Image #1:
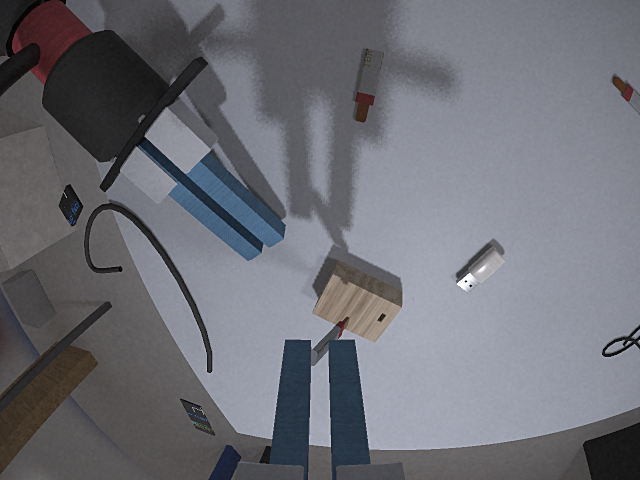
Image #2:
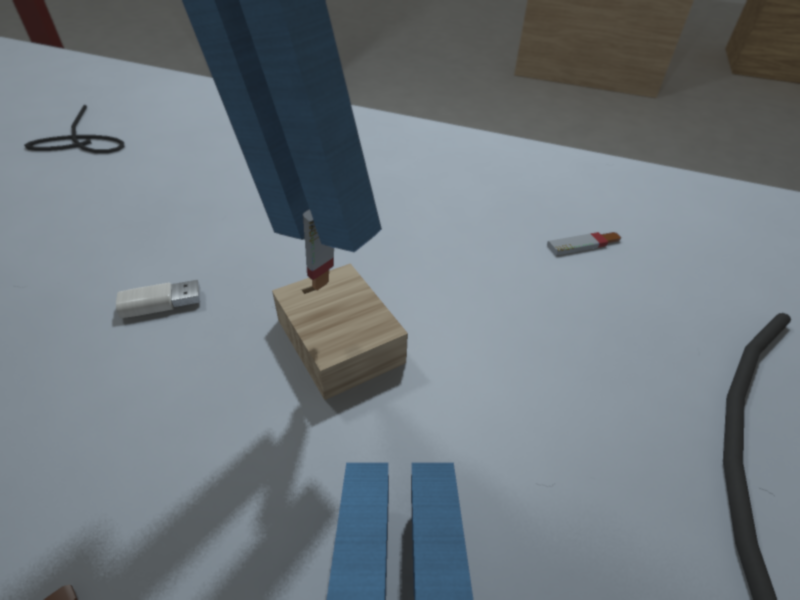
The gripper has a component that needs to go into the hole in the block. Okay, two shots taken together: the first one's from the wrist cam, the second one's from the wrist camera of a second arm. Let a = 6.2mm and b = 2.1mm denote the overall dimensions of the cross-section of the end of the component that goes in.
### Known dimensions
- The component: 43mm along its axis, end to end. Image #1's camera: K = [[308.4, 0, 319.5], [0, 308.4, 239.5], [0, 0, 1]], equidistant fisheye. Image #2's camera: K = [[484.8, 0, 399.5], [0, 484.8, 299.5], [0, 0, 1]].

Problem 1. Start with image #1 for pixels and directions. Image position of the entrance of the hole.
[381, 317]
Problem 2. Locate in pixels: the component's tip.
[347, 320]
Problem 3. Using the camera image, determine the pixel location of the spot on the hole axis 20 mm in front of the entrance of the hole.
[378, 337]
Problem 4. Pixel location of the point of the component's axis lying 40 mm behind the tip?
[315, 355]
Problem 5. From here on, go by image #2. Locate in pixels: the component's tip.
[320, 286]
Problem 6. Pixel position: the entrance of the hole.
[310, 289]
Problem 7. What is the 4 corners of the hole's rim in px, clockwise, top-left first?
[301, 289], [316, 284], [319, 288], [304, 293]
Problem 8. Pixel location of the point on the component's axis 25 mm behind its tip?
[320, 246]
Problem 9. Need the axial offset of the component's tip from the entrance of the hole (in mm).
21 mm
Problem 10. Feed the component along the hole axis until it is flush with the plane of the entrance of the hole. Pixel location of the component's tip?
[325, 325]
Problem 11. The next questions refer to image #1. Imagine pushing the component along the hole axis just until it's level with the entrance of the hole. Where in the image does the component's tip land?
[353, 299]
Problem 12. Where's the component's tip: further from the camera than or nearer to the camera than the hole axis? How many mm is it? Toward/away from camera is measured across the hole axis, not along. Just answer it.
Nearer, 11 mm
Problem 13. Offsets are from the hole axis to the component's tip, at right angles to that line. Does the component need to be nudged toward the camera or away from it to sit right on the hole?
Away from it
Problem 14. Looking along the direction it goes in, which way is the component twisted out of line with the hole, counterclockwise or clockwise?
It's twisted 14° counterclockwise out of line.
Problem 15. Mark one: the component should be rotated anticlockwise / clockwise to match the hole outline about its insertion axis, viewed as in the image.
clockwise
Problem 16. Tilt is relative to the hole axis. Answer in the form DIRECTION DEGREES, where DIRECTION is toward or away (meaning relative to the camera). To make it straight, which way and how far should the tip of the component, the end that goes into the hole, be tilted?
toward 8
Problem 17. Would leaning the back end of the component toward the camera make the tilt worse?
Yes
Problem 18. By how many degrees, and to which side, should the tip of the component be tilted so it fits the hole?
15° to the left
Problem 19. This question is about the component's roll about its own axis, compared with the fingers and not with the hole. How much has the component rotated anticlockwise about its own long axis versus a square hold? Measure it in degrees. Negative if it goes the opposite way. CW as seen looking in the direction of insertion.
-12
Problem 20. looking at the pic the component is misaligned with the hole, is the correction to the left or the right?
to the right
